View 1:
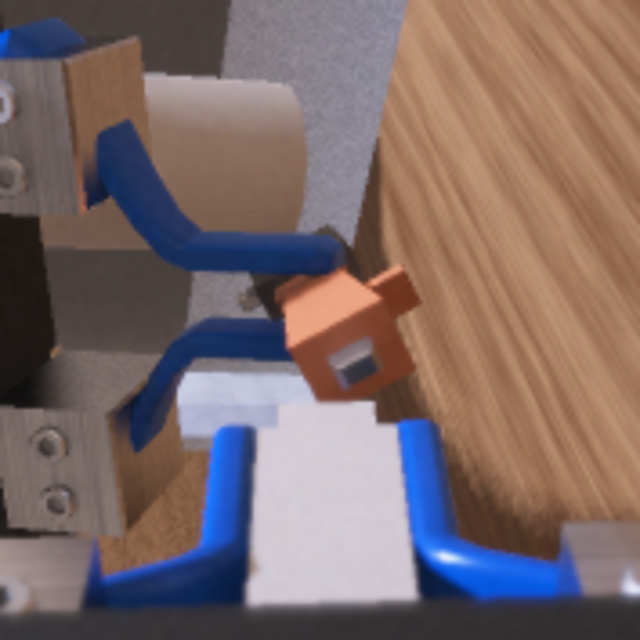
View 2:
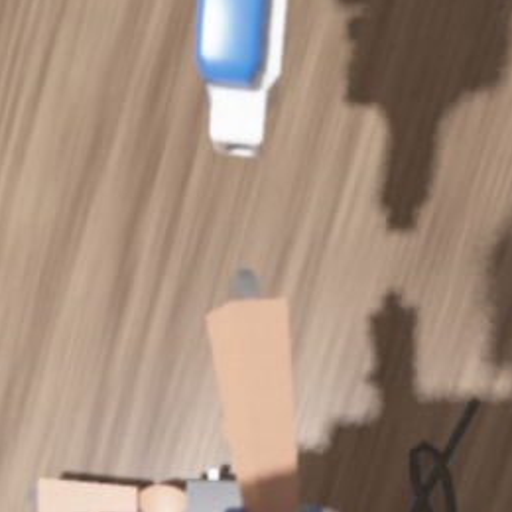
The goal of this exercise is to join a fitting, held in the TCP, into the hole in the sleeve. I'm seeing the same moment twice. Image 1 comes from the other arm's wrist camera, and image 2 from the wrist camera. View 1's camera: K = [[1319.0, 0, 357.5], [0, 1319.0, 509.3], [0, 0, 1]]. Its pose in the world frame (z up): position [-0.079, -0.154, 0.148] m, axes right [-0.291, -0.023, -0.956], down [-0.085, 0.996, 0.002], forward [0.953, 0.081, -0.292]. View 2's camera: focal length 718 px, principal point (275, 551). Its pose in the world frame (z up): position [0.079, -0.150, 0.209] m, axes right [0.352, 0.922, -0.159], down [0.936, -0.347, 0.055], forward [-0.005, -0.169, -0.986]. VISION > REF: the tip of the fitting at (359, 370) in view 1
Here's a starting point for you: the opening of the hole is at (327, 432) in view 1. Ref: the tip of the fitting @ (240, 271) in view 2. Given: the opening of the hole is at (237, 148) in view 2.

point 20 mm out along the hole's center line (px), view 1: (324, 332)
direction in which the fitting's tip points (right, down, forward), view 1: [0.13, 0.33, -0.93]
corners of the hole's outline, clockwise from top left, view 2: (222, 142), (249, 145), (251, 155), (226, 152)
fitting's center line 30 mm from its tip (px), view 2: (268, 488)
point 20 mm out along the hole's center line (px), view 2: (225, 313)
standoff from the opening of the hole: 14 mm
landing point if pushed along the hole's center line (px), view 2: (249, 156)
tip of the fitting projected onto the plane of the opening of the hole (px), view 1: (365, 445)
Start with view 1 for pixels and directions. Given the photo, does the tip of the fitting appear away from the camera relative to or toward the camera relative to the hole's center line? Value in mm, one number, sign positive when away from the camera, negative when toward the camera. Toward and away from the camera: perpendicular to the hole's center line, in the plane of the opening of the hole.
1
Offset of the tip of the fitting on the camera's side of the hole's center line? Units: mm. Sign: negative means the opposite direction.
-1
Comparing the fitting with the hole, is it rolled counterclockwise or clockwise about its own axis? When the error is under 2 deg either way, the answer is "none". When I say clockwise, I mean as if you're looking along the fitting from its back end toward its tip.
clockwise
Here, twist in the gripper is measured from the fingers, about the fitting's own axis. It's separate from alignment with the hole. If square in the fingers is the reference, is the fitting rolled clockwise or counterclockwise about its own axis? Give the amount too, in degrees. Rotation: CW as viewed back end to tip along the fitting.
clockwise, 24 deg
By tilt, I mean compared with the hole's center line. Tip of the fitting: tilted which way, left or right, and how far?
6° to the right
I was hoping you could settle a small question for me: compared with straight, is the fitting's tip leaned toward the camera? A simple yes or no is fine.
Yes
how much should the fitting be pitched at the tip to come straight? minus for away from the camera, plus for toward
-13°
